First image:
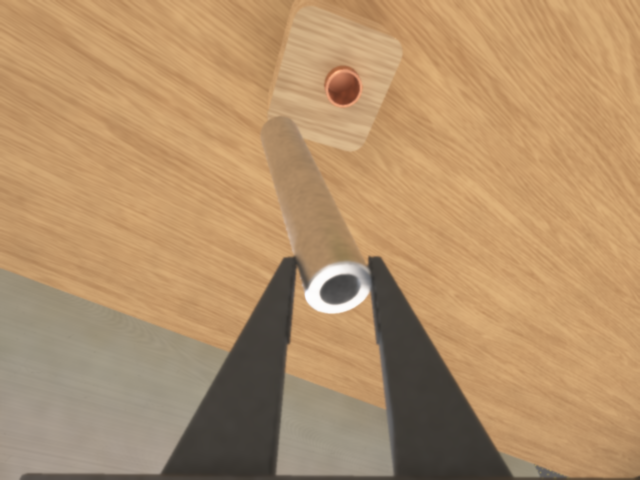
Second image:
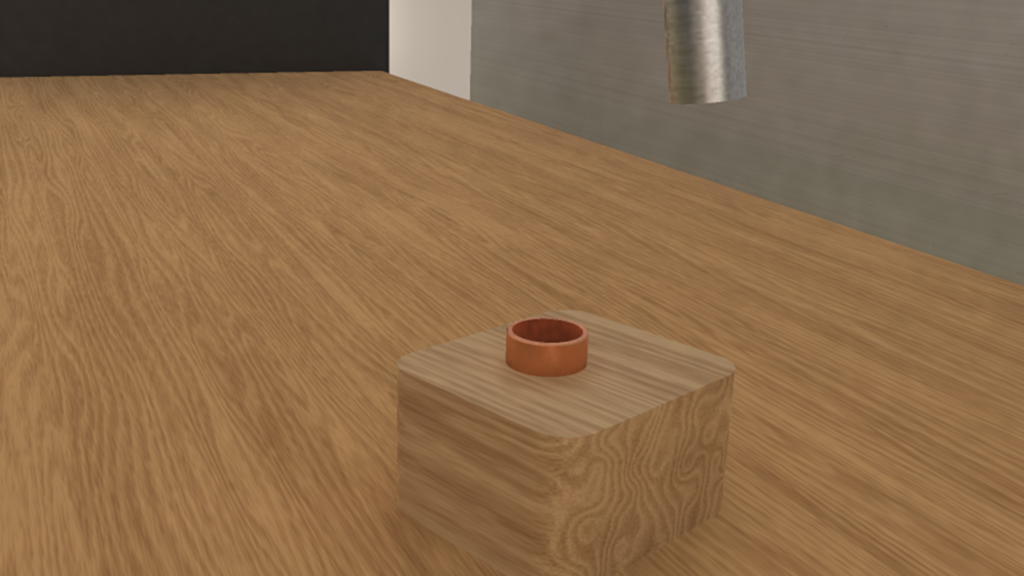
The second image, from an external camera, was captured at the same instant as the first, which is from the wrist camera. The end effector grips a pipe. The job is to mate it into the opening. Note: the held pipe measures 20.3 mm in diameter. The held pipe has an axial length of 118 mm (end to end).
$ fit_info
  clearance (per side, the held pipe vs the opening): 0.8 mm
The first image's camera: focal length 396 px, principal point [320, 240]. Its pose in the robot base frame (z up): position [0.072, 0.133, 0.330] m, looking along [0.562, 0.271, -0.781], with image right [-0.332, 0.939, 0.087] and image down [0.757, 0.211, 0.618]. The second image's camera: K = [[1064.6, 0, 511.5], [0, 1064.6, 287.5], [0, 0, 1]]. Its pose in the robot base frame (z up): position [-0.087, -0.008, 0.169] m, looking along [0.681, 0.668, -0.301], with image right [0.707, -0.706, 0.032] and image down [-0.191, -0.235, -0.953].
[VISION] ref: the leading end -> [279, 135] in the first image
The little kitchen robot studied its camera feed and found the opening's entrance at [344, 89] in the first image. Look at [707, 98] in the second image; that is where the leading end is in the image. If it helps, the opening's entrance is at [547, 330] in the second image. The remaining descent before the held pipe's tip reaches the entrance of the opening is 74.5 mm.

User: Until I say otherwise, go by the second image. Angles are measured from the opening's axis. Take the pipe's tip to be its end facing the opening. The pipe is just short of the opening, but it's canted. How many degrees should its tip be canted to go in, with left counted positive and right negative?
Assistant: +8.1°
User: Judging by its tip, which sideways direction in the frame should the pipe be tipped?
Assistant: Left
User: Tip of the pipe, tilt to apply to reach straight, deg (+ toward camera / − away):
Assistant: -1.7°
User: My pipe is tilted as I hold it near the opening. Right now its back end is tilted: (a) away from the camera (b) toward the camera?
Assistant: a
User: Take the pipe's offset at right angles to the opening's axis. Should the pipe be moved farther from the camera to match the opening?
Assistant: Yes
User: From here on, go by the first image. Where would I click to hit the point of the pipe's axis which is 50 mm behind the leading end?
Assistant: [297, 180]
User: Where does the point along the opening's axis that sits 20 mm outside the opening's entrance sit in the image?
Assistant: [348, 99]
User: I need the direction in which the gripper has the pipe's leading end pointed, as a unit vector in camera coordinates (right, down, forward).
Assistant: [-0.23, -0.59, 0.78]
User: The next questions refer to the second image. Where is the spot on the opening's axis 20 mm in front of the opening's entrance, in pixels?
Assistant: [550, 268]
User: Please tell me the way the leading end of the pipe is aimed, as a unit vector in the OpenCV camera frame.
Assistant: [0.11, 0.96, 0.26]
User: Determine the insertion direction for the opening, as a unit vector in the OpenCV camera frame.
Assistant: [-0.03, 0.95, 0.30]
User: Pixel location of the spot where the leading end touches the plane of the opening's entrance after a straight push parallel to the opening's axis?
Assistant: [685, 357]
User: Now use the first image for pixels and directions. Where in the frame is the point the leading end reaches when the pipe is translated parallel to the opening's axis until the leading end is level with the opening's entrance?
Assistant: [279, 89]
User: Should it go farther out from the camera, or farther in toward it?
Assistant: Farther out from the camera, 10.0 mm.
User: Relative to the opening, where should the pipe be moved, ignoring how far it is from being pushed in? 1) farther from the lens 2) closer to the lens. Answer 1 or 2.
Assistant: 1
